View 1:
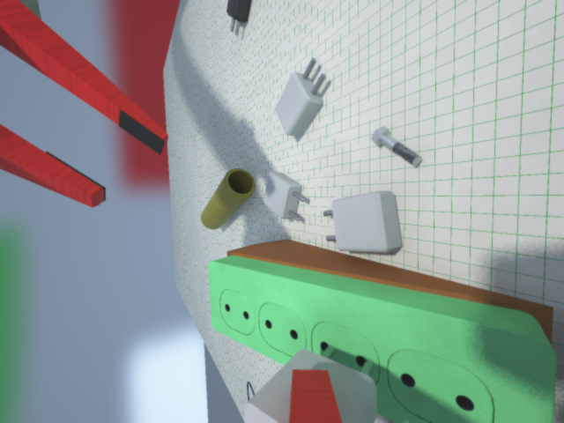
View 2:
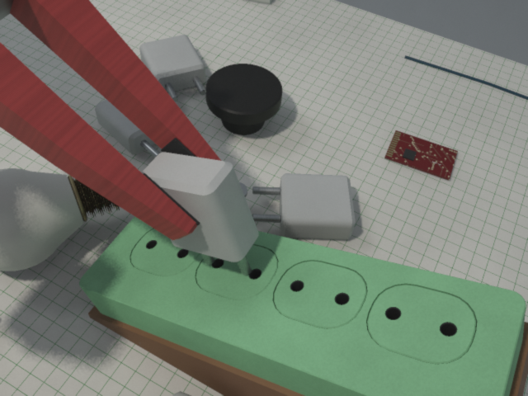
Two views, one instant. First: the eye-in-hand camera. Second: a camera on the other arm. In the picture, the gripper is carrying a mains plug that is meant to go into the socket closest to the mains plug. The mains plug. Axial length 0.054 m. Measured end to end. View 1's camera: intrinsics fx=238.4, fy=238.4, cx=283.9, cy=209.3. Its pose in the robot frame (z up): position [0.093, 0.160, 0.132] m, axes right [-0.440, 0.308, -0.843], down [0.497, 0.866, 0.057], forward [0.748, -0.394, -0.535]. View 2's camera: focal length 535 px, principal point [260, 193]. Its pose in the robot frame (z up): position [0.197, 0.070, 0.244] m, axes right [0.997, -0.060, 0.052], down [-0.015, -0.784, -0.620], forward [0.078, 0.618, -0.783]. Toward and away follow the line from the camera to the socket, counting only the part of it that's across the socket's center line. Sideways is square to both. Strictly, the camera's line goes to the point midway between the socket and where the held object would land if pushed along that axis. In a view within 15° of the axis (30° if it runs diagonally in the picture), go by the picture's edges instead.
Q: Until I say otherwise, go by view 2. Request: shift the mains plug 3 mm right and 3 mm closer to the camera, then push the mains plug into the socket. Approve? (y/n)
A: Yes. It's already straight, so go ahead.
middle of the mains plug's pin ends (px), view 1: [349, 356]
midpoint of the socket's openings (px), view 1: [342, 354]
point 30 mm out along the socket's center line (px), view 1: [311, 395]
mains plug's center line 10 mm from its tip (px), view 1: [341, 369]
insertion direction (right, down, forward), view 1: [0.60, -0.07, 0.80]
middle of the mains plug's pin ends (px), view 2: [228, 266]
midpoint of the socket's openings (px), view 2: [236, 268]
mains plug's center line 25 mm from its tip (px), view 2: [209, 225]
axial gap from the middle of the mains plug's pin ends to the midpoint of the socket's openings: 0 mm
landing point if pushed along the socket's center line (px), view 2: [228, 266]
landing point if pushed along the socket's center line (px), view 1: [349, 356]
